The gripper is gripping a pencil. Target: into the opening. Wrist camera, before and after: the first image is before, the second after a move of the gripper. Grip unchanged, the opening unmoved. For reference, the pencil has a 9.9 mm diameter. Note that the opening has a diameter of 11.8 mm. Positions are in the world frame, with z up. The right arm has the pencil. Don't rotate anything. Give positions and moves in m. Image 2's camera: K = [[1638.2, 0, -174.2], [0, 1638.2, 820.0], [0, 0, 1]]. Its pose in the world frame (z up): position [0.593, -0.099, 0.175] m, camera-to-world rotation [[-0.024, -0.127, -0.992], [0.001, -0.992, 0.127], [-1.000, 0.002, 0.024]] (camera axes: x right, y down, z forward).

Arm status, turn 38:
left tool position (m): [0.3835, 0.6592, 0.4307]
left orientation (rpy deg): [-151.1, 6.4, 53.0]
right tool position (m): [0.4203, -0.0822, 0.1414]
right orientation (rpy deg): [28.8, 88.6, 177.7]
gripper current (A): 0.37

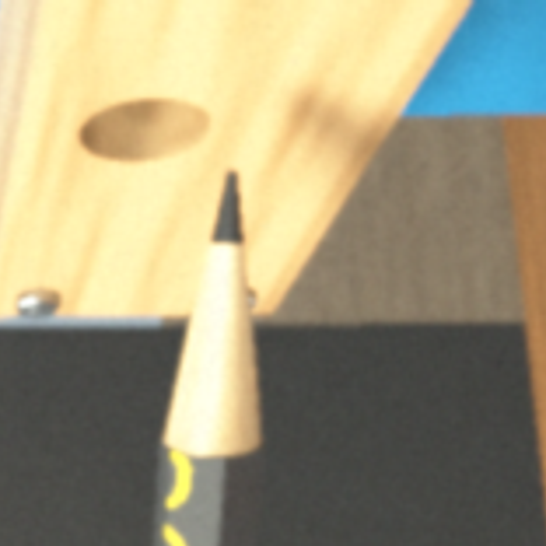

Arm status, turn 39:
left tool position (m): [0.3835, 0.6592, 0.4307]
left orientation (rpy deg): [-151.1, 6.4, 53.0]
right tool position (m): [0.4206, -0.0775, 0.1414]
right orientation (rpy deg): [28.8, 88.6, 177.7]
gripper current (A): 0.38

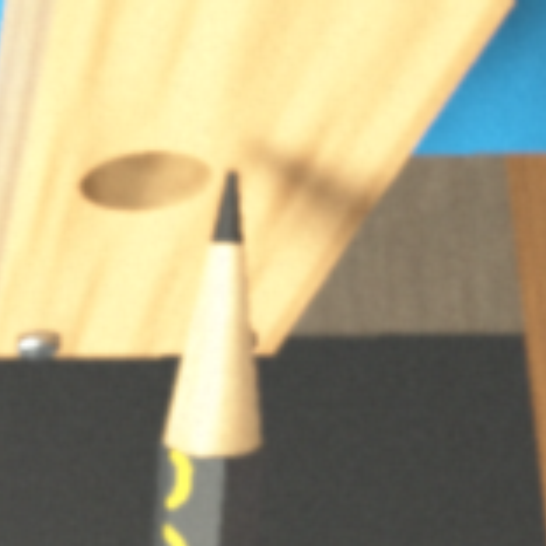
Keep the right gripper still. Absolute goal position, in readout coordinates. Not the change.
[0.4206, -0.0775, 0.1414]
